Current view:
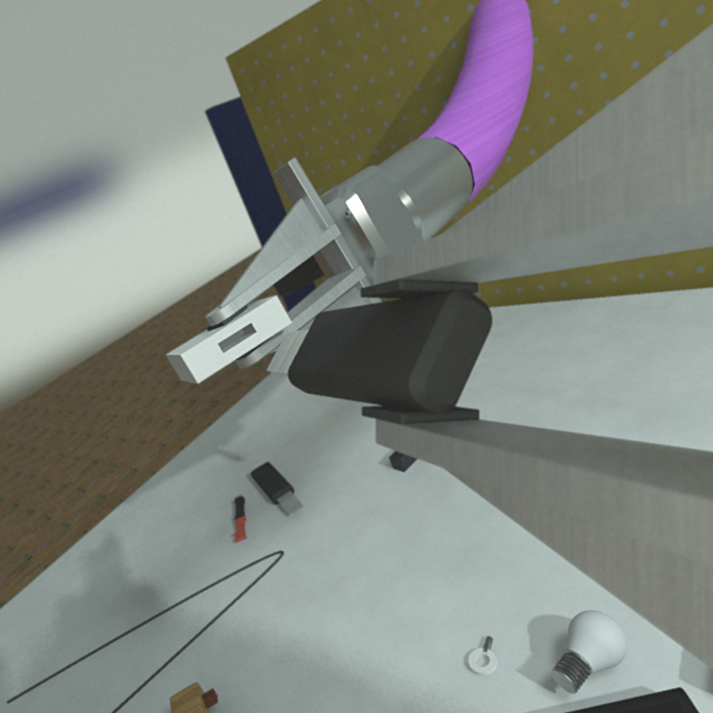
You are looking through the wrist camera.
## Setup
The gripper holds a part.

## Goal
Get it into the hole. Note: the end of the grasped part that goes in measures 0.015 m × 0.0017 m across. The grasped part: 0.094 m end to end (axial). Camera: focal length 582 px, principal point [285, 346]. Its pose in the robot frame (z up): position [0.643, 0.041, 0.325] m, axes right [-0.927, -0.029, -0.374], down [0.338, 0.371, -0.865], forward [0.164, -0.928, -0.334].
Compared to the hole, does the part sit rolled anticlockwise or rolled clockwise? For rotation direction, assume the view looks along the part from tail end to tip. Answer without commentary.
Anticlockwise
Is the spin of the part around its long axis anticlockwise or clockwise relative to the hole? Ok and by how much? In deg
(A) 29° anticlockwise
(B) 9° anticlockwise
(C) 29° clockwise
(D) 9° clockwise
A
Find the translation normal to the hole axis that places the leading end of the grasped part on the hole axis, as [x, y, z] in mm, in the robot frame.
[-7.7, -5.0, 2.8]
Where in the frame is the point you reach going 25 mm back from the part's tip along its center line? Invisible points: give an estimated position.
[307, 352]
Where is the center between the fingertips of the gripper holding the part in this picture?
[396, 351]
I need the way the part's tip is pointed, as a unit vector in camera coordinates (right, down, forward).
[-0.36, 0.01, 0.93]
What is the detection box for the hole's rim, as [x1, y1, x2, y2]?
[217, 322, 256, 353]
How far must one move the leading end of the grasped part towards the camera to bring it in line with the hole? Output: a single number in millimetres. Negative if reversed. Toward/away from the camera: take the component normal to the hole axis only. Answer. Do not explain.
-7.0
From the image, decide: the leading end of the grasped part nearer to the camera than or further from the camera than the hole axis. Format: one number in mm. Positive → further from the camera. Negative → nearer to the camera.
-7.0
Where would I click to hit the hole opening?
[237, 337]
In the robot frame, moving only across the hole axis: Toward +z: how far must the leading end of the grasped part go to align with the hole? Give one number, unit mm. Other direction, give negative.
+2.8
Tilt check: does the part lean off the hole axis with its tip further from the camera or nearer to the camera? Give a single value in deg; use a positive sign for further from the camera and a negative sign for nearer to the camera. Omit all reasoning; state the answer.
0
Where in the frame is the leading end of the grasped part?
[277, 352]
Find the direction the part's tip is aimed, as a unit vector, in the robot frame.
[0.49, -0.85, -0.19]
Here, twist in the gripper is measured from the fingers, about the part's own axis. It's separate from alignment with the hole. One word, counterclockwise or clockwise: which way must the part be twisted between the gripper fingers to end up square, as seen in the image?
counterclockwise
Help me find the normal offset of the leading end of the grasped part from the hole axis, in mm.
9.6 mm
